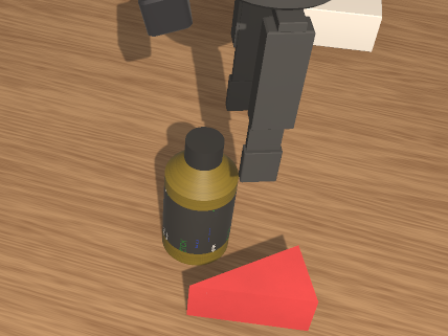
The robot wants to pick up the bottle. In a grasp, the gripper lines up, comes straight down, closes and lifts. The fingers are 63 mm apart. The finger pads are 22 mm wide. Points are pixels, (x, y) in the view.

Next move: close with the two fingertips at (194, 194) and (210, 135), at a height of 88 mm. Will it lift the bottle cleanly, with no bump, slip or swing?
Yes
